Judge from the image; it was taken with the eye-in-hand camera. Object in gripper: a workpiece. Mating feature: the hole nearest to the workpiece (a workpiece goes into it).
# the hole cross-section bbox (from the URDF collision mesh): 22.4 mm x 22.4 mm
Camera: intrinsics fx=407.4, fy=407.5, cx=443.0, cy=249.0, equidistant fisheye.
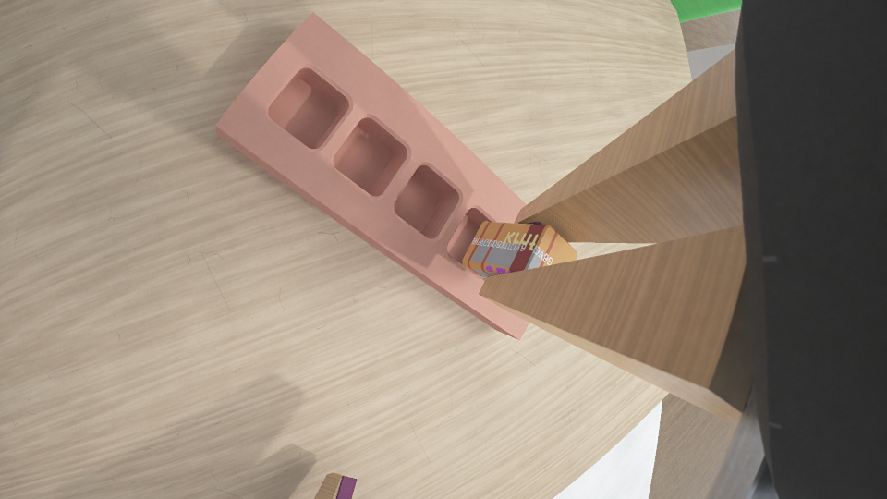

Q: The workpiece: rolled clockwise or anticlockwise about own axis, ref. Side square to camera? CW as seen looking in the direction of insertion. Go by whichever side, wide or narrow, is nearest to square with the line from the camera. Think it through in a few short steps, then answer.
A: Across its tip, its midline runs from (477, 274) to (499, 233)
Square to the camera, that would run from (484, 277) to (492, 230)
So it's rolled about 23° clockwise
So: Clockwise

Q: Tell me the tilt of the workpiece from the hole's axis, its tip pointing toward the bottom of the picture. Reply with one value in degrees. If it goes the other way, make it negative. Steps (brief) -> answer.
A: Tip at (488, 254)
30 mm back along its center line: (543, 263)
If it were straight, that would be at (543, 264)
The difference has a component of 1.9 px toward the top of the picture
At about 3.02 px/mm, that's 1.9 / 3.02 = 0.6 mm
Its back end leans asin(0.6 / 30) = 1° that way, so its tip points toward the bottom of the picture
So: +1

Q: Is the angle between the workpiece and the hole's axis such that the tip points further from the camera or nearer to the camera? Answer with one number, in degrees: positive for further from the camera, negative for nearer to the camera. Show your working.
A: Tip at (488, 254)
30 mm back along its center line: (543, 263)
If it were straight, that would be at (543, 264)
The difference has a component of 0.2 px nearer to the camera
At about 2.07 px/mm, that's 0.2 / 2.07 = 0.1 mm
Its back end leans asin(0.1 / 30) = 0° that way
So: 0

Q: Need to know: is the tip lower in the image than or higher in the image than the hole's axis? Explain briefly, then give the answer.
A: Tip at (488, 254), hole at (478, 242)
Gap along the axis ≈ 9.7 mm
Pushed straight in, it lands at (474, 251)
Its miss has a component of 9.3 px toward the bottom of the picture
Scale that way ≈ 2.44 px/mm
Offset = 9.3 / 2.44 = 3.8 mm
So: Lower

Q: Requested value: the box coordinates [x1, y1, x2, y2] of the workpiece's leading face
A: [461, 221, 513, 285]

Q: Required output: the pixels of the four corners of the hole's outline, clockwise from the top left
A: (473, 204), (507, 234), (482, 279), (445, 251)

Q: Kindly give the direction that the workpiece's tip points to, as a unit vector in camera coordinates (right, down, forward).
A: [-0.52, -0.09, 0.85]

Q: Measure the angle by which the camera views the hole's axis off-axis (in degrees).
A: 36°

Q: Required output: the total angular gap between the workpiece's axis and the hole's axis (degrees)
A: 1°
